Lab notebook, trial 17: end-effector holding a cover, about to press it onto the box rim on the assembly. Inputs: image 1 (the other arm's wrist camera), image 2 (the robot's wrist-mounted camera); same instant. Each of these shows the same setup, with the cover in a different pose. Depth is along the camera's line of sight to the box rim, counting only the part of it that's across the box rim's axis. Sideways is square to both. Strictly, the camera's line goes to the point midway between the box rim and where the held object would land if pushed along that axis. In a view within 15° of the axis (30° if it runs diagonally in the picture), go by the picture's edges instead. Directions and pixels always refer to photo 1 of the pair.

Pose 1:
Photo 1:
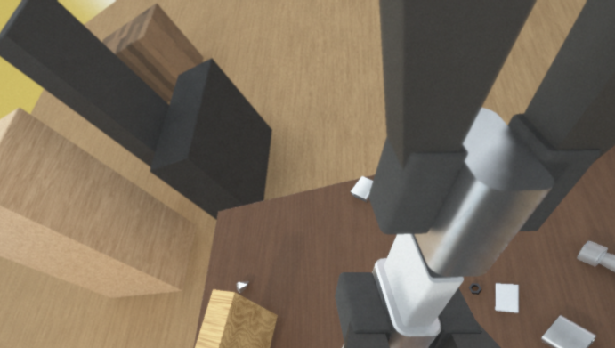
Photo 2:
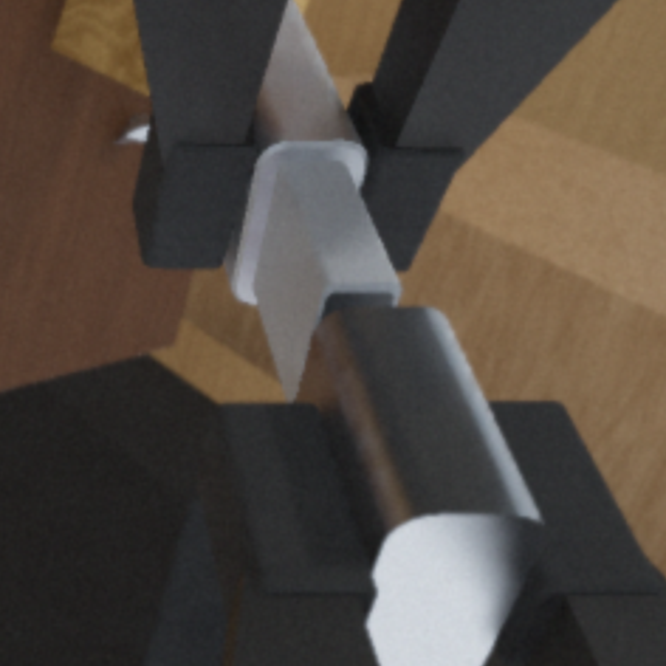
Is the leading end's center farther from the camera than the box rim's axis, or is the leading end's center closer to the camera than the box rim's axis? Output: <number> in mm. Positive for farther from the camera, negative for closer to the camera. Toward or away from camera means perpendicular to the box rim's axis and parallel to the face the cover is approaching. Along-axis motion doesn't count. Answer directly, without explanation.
0.0

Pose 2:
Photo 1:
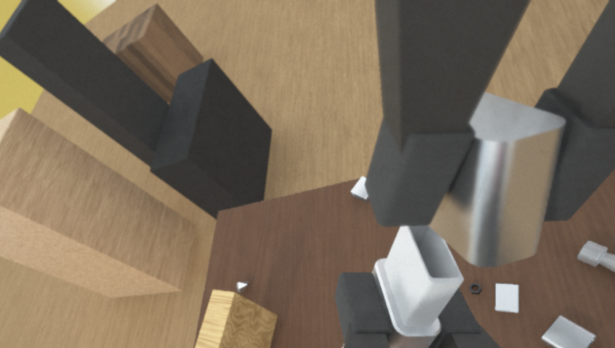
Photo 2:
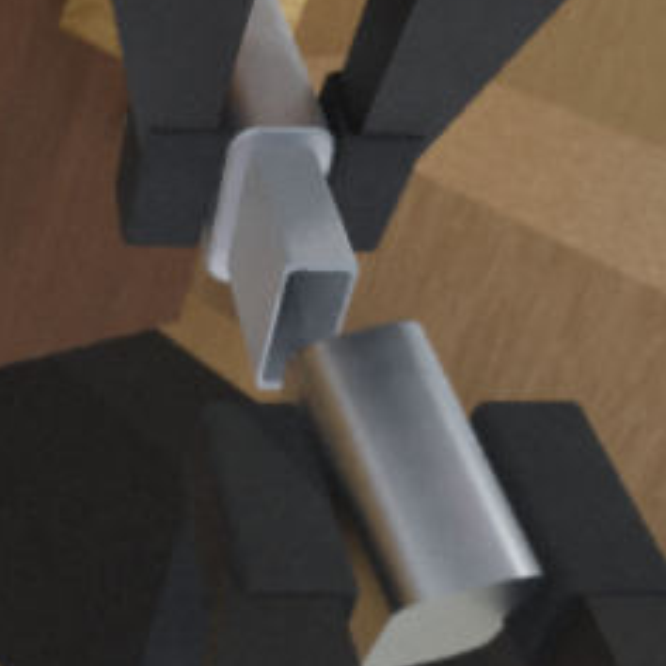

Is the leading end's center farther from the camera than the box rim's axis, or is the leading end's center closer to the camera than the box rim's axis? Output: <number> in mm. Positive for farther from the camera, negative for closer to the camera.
-3.9
